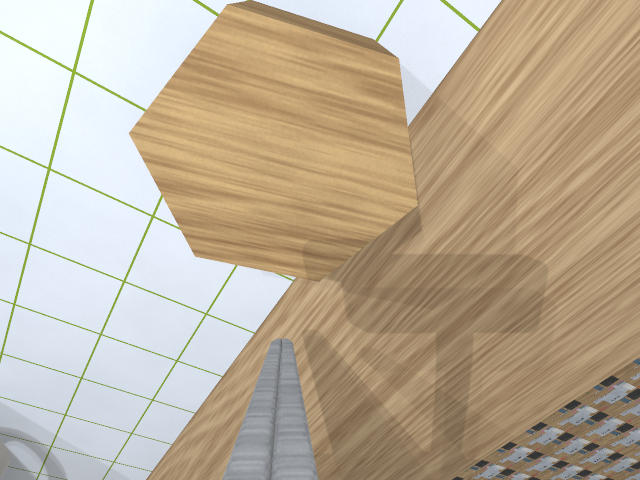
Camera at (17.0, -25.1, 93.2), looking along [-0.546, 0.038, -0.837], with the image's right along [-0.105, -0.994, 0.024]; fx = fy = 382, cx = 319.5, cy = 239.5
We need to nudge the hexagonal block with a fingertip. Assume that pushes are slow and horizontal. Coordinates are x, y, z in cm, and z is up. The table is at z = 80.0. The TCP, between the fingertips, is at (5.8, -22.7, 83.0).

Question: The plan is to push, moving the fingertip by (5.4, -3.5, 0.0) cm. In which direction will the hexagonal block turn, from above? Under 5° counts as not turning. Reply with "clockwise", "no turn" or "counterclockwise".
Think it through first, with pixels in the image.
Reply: The push goes from (282, 342) to (368, 209).
In the image, it goes mostly up.
The center of mass is at (286, 145). Projected to the push's height, it's at (284, 157).
The push's line passes right of the center of mass.
Pushing up, right of the center of mass, turns it counterclockwise.
Answer: counterclockwise
